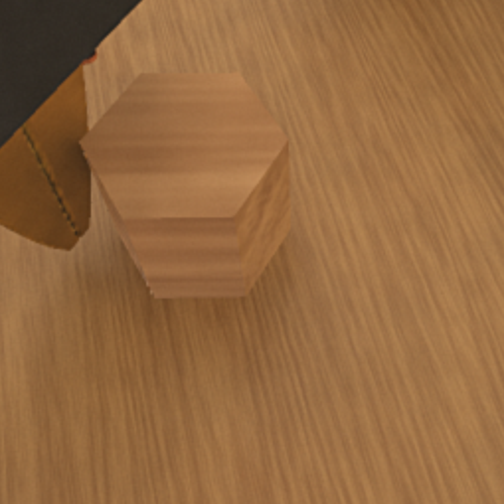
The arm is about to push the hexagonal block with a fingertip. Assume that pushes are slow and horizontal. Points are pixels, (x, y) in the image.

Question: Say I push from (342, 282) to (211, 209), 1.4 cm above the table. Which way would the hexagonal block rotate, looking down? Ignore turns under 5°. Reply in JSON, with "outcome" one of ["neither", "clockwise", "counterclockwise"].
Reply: {"outcome": "neither"}
